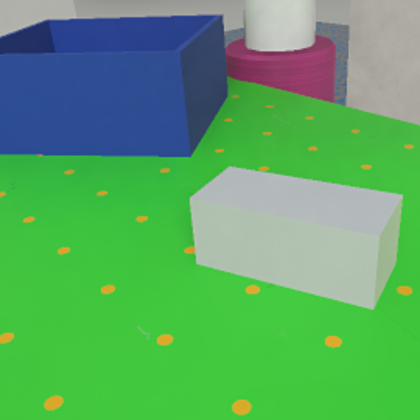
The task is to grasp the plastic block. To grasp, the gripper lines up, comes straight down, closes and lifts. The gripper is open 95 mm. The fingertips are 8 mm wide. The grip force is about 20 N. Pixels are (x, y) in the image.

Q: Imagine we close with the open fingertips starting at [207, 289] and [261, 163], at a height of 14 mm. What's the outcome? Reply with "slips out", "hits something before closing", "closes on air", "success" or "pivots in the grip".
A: success
